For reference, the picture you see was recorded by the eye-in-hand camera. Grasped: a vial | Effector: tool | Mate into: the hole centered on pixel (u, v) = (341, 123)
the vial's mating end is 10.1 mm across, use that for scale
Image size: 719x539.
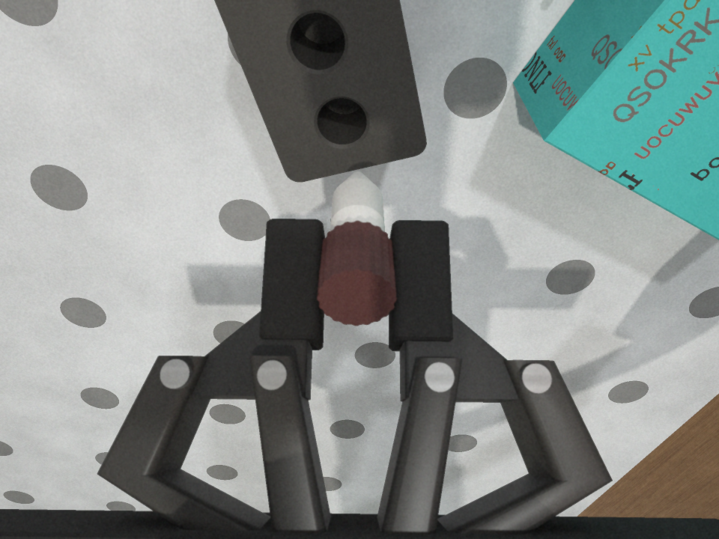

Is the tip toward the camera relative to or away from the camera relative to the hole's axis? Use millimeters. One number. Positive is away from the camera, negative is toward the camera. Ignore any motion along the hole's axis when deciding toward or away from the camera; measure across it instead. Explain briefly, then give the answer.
Tip at x=357, y=176, hole at x=341, y=123
Gap along the axis ≈ 9.8 mm
Pushed straight in, it lands at x=358, y=153
Its miss has a component of 29.1 px away from the camera
Scale that way ≈ 4.15 px/mm
Offset = 29.1 / 4.15 = 7.0 mm
=> 7.0
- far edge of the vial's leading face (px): x=357, y=181
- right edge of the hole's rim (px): x=366, y=124
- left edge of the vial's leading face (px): x=351, y=176
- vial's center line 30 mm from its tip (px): x=357, y=271
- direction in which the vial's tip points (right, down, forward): [0.01, -0.67, 0.74]
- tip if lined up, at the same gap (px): x=340, y=145
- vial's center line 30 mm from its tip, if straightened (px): x=356, y=271
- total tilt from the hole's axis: 0°
